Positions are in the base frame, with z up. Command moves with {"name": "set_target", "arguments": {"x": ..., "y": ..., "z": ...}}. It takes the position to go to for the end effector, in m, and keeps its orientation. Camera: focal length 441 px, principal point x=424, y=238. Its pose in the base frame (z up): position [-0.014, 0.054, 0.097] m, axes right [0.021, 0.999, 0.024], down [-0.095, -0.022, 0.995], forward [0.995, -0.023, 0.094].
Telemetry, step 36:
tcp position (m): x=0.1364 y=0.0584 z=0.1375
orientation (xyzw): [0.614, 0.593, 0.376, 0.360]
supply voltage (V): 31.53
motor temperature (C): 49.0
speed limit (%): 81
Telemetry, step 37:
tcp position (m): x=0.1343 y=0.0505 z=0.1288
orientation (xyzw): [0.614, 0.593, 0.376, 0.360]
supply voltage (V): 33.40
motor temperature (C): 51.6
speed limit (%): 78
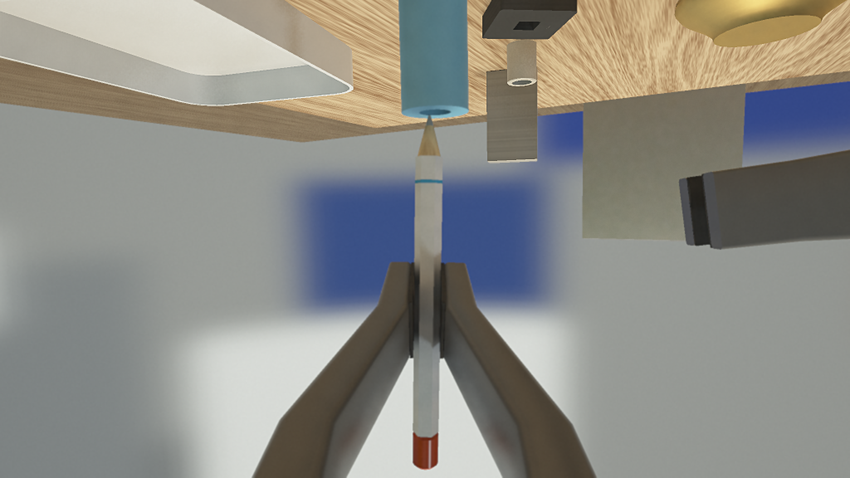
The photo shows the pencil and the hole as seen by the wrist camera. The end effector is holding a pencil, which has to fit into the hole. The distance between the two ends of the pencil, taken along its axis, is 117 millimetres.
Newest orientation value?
[0.614, 0.593, 0.376, 0.360]
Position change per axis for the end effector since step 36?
x=-0.0021 y=-0.0079 z=-0.0087
